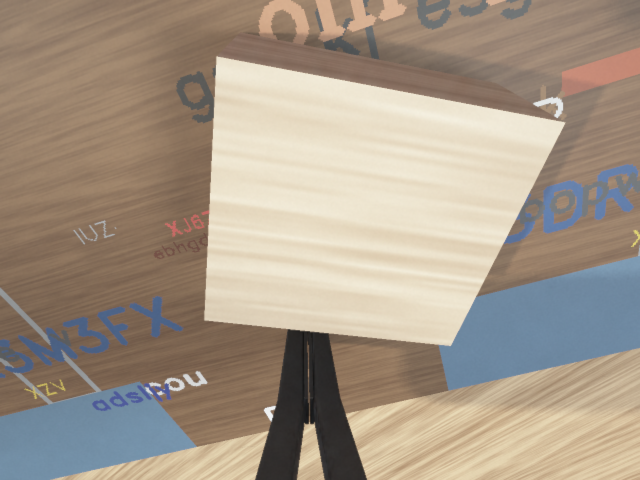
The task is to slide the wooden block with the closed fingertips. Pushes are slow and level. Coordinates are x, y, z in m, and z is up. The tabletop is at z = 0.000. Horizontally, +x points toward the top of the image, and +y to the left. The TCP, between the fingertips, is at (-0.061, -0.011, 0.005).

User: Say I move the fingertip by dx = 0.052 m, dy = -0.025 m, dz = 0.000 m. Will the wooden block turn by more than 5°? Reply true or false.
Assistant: true
